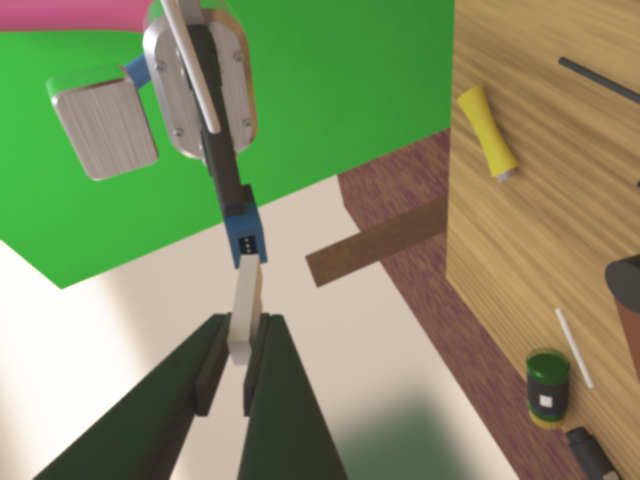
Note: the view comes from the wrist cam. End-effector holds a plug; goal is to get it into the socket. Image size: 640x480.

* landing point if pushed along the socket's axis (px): (246, 242)
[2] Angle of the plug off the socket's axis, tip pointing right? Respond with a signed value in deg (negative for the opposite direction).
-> 16
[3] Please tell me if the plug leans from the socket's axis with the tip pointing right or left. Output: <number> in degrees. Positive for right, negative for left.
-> 16
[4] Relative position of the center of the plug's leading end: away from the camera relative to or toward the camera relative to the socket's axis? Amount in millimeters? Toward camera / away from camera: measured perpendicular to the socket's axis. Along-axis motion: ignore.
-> toward, 2.8 mm
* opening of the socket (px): (248, 248)
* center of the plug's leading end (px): (252, 266)
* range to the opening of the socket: 13.5 cm
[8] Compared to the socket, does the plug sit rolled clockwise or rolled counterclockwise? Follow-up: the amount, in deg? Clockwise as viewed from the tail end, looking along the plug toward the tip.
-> counterclockwise, 1°
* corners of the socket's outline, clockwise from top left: (237, 238), (255, 234), (258, 258), (242, 262)
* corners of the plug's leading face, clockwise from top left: (241, 254), (258, 253), (263, 277), (246, 277)
